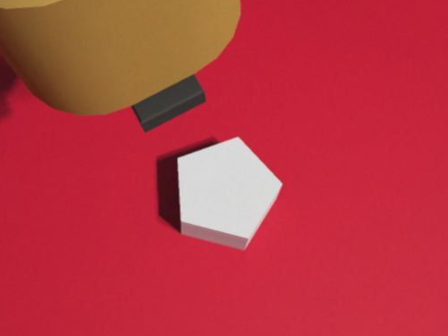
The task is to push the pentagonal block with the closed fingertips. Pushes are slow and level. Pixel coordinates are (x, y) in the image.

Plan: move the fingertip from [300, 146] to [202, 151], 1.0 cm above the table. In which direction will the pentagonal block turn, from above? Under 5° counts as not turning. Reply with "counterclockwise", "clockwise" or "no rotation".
counterclockwise
